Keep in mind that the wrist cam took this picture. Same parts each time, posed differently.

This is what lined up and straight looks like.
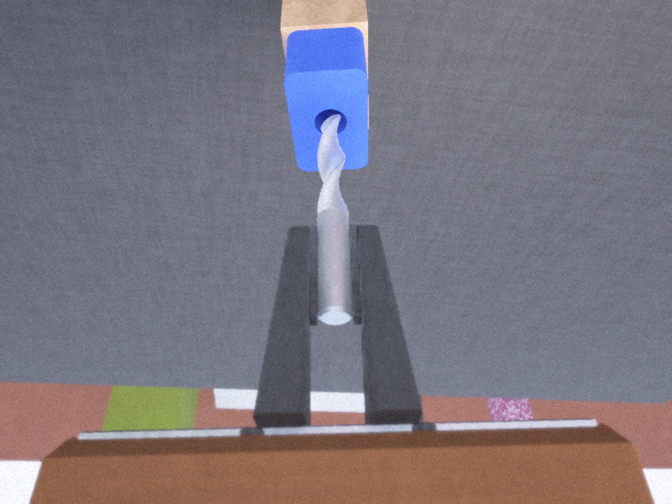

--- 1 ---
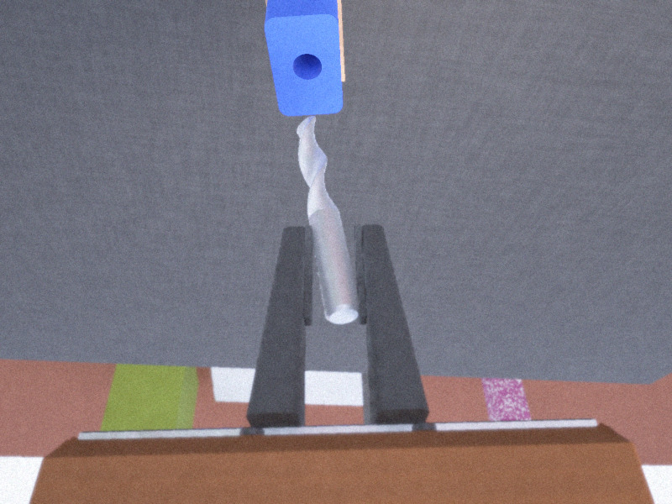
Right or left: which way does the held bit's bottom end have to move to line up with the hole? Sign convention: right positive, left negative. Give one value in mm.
0.0
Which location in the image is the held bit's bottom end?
x=306, y=125
